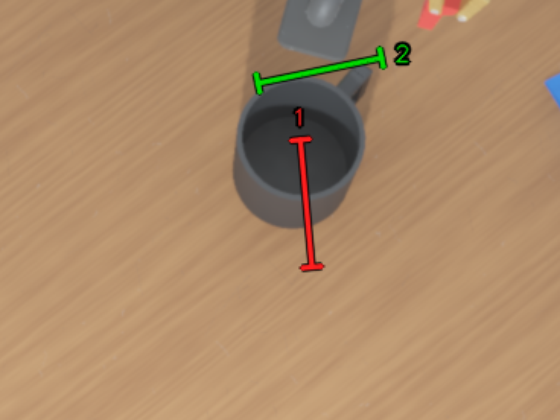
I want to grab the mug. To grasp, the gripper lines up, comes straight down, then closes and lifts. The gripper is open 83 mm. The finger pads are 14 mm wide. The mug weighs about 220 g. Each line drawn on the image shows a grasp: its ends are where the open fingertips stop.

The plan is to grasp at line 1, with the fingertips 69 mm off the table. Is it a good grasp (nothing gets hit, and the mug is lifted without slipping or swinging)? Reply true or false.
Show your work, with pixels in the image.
Open fingertips: (300, 139) and (311, 267)
Way in: clear.
The fingers overlap it by 19 mm from their tips.
Width at the pads: 3 mm
Once gripped, the pads press on it head-on.
Weight: about 220 g
Center of mass: (301, 150), 43 mm horizontally from the middle of where it's gripped
The pads can hold that.
Answer: true
